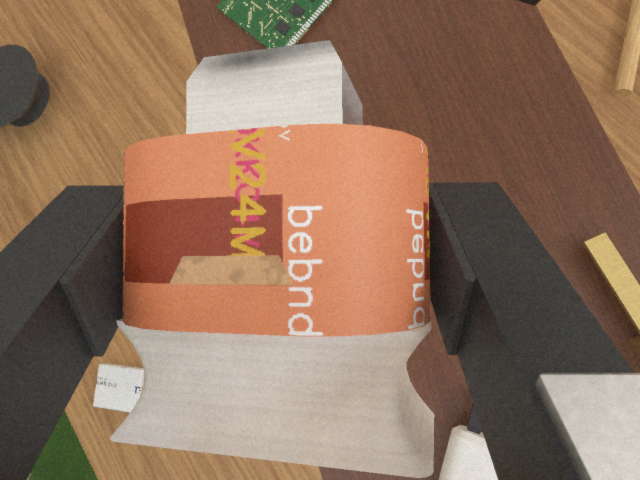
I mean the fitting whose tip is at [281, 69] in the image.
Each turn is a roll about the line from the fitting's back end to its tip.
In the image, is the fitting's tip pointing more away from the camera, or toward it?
Away
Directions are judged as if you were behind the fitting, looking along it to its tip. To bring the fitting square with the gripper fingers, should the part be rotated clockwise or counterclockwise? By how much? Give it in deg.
Clockwise, 14 degrees
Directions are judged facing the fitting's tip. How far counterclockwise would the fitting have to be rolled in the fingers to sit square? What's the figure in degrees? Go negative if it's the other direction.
14
